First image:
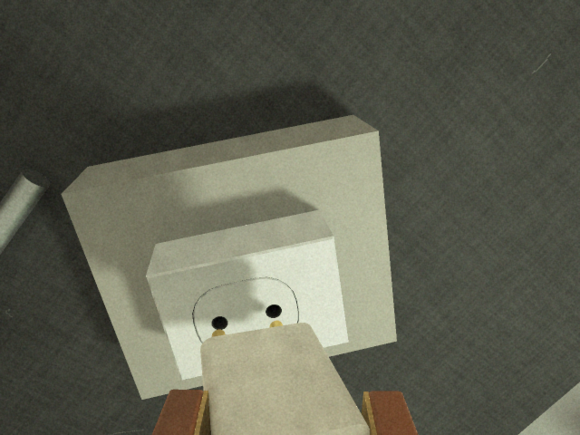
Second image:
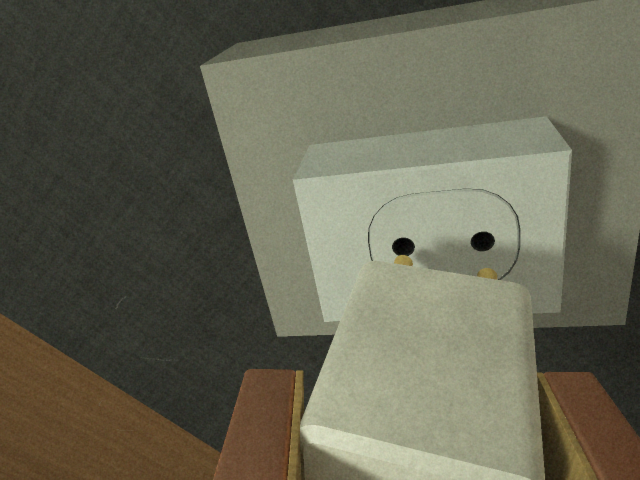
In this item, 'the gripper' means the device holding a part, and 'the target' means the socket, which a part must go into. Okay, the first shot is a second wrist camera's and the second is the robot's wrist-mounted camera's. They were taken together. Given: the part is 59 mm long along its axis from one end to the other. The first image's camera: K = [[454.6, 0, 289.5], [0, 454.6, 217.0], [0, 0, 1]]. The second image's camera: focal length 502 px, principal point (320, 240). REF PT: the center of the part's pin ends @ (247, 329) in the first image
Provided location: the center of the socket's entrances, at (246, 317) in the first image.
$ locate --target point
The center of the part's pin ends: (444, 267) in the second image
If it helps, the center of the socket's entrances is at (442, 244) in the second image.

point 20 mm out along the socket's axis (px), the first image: (250, 355)
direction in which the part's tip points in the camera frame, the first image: [-0.27, -0.34, 0.90]
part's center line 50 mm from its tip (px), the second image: (415, 454)
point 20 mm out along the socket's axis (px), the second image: (447, 293)
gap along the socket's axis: 8.7 mm
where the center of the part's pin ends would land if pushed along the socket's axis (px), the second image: (442, 248)
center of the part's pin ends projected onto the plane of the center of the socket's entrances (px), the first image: (246, 314)
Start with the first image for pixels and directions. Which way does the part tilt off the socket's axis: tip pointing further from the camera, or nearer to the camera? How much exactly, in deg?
further, 2°
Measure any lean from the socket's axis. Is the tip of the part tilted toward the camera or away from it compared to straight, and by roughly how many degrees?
Away from the camera, 2°
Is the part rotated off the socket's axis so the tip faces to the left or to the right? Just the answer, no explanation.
left
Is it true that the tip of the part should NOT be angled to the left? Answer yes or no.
yes
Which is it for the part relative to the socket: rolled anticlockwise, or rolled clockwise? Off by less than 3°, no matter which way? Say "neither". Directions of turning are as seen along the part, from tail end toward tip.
clockwise
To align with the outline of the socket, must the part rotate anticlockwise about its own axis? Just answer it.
yes
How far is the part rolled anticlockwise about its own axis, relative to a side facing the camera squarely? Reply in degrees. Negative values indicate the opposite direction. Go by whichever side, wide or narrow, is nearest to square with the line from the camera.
-14
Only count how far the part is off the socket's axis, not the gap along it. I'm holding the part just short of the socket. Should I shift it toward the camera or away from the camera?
I should shift it away from the camera.
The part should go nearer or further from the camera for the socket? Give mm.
Further, 1.1 mm.
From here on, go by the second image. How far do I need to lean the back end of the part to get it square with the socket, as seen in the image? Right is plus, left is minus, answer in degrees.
8°
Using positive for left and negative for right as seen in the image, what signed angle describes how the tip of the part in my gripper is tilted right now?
-8°
